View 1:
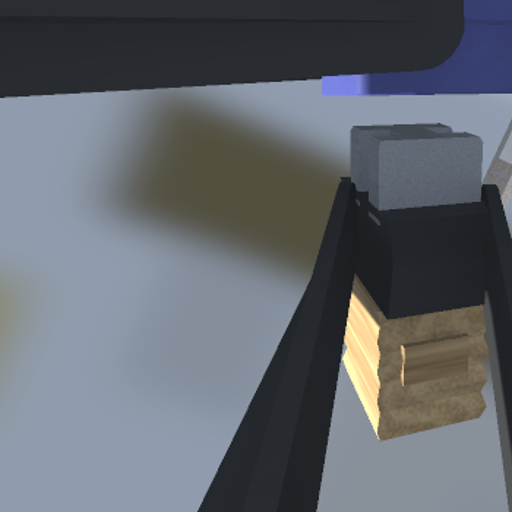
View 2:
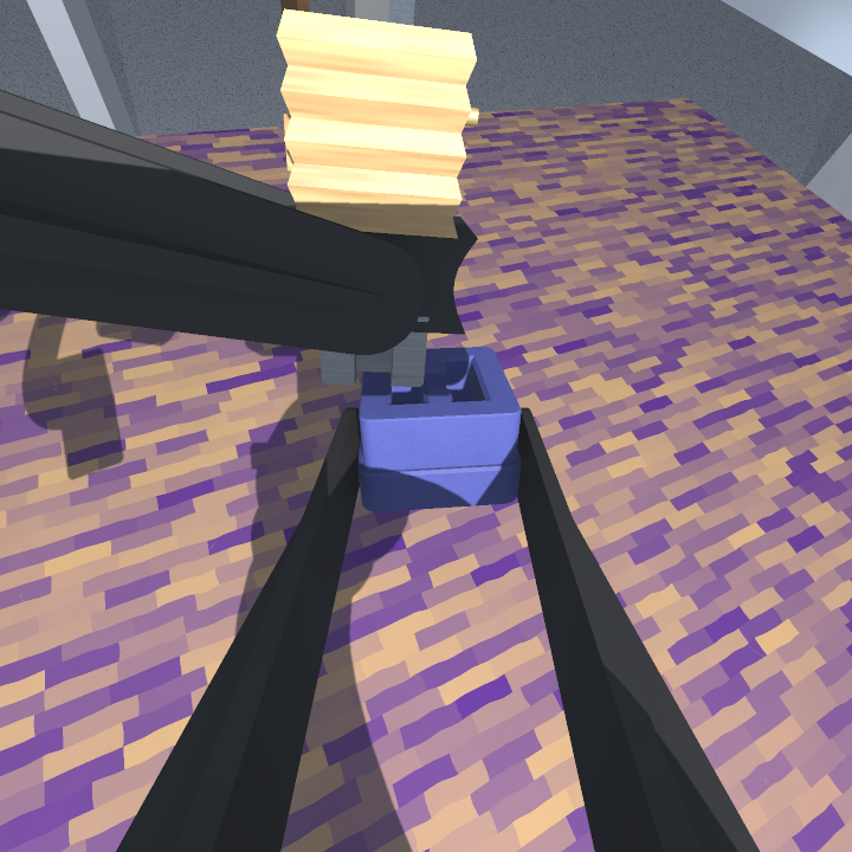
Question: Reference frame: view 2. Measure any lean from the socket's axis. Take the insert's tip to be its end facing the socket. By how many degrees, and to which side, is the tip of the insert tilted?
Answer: 5° to the left

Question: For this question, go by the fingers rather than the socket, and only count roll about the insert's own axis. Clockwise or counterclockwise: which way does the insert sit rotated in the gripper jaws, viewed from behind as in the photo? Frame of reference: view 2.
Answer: Clockwise

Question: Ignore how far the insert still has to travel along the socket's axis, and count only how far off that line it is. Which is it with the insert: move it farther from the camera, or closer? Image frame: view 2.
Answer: Move it farther from the camera, 6.3 mm.

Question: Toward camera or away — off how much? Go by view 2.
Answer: 6.3 mm toward the camera.

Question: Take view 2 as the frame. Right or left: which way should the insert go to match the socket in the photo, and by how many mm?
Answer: Right, 14.7 mm

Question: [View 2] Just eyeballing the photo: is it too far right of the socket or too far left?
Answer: It's too far left.
